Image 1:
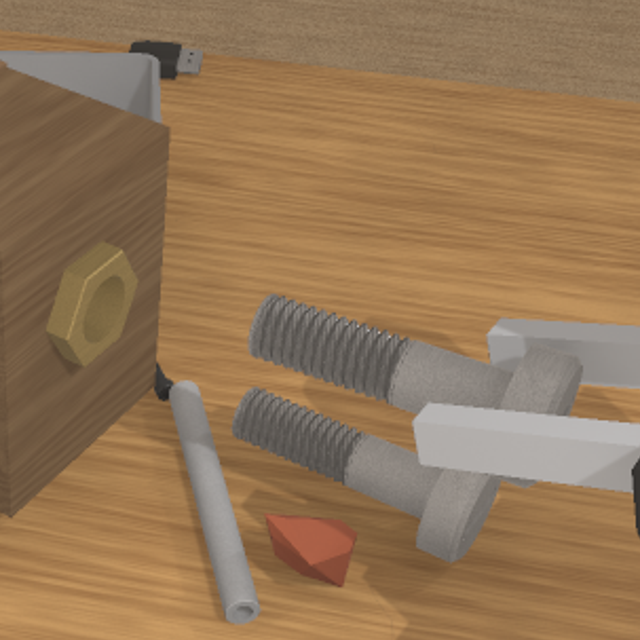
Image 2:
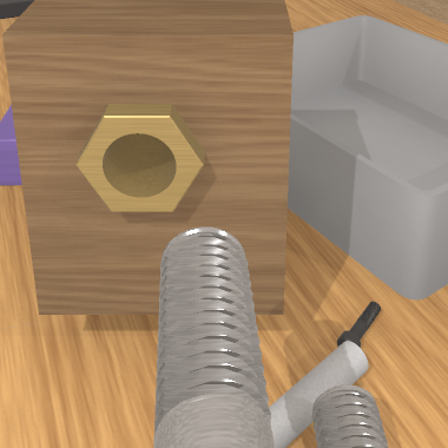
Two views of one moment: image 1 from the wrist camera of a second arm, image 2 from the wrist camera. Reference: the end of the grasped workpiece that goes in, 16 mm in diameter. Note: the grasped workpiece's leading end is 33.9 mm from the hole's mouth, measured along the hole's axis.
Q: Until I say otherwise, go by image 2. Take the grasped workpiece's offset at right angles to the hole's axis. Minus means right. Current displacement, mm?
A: -15.8 mm
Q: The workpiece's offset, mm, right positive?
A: 15.8 mm
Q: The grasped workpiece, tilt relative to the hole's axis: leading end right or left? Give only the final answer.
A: left
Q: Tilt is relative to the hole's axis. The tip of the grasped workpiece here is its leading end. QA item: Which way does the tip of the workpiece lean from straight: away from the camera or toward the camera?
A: The tip leans 2° away from the camera.
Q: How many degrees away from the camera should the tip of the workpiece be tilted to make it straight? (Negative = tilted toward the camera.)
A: -2°
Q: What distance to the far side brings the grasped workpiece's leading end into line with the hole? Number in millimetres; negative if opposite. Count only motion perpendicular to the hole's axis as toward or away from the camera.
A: 3.7
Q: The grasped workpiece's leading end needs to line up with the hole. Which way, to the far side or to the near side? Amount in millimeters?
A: 3.7 mm to the far side
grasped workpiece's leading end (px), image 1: [261, 324]
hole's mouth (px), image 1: [104, 309]
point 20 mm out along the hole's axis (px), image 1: [174, 340]
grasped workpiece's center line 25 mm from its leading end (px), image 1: [360, 358]
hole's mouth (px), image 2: [139, 166]
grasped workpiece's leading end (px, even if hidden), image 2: [203, 261]
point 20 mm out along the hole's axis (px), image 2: [126, 219]
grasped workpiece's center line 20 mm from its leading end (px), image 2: [208, 346]
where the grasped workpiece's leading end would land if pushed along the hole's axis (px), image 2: [209, 161]
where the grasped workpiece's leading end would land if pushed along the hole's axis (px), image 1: [142, 274]
